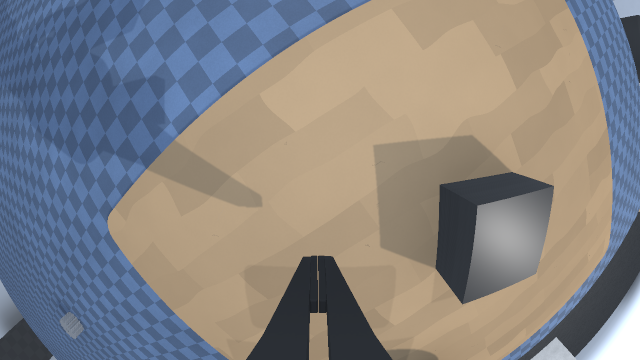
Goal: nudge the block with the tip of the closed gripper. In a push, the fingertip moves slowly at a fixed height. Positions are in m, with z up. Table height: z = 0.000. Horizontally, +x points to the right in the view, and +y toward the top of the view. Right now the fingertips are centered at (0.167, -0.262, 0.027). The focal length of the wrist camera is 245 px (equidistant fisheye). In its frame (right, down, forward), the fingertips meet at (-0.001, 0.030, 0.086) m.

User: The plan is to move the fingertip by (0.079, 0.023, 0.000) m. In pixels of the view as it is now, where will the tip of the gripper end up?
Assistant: (506, 195)

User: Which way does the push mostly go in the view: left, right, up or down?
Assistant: right

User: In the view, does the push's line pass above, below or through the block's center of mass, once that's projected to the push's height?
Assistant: Above it

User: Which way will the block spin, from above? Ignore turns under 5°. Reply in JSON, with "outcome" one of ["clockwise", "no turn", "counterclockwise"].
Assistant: {"outcome": "clockwise"}
